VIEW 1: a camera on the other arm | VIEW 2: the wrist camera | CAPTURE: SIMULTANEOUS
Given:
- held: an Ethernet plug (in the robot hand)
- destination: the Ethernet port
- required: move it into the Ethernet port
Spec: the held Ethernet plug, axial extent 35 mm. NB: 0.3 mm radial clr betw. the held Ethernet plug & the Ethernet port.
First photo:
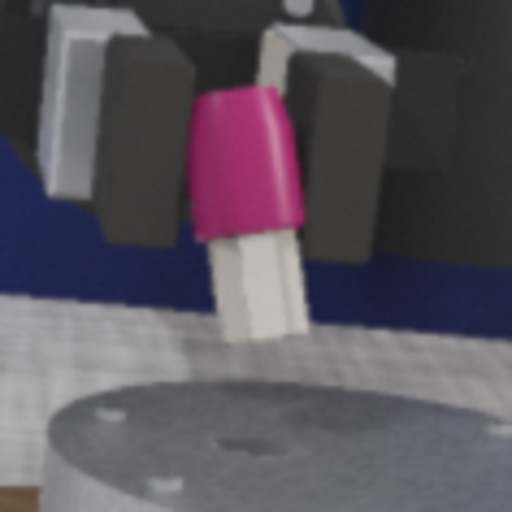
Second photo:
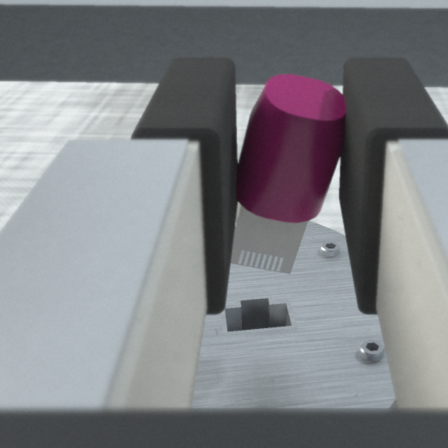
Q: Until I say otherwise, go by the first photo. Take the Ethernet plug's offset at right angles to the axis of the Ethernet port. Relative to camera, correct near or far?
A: Near
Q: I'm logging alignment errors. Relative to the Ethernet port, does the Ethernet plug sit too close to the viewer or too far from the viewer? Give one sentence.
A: It sits too far from the viewer.
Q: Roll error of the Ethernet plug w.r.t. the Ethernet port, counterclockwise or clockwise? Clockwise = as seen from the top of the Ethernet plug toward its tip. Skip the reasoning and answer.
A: Clockwise
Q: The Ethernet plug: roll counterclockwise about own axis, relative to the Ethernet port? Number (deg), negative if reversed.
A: -8
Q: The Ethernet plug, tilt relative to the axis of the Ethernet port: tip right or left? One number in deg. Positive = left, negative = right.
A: -15
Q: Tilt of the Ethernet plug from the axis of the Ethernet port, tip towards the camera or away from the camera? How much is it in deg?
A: 11° towards
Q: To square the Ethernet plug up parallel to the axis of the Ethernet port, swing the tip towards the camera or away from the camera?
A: Away
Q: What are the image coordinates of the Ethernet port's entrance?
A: (258, 445)
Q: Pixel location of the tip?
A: (265, 338)
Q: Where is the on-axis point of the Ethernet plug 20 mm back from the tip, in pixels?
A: (245, 199)
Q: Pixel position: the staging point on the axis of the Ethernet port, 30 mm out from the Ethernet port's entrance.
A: (283, 240)
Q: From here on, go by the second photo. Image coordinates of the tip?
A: (259, 256)
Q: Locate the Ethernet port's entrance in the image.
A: (257, 317)
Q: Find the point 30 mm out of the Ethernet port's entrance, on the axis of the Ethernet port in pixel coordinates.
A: (255, 177)
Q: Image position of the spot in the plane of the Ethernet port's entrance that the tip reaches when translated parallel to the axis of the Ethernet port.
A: (259, 325)
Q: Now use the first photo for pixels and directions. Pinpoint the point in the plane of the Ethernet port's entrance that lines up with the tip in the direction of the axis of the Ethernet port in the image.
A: (252, 440)
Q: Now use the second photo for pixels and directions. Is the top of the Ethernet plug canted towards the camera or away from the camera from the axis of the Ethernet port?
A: Towards
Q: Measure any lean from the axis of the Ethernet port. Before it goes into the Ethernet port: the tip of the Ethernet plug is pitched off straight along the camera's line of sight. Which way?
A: Away from the lens
